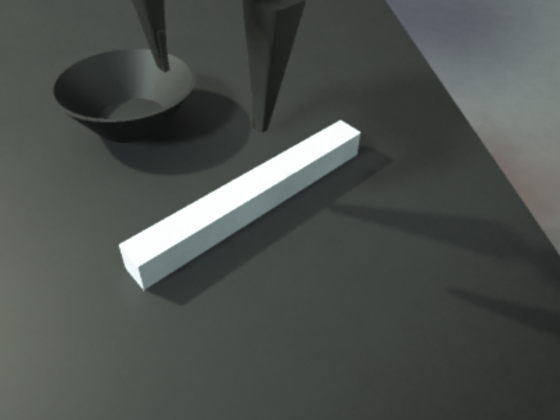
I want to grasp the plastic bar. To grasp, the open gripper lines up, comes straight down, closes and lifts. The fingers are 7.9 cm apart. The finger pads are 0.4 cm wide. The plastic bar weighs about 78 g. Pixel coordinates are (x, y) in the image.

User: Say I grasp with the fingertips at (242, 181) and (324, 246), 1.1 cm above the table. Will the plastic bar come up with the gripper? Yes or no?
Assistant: Yes
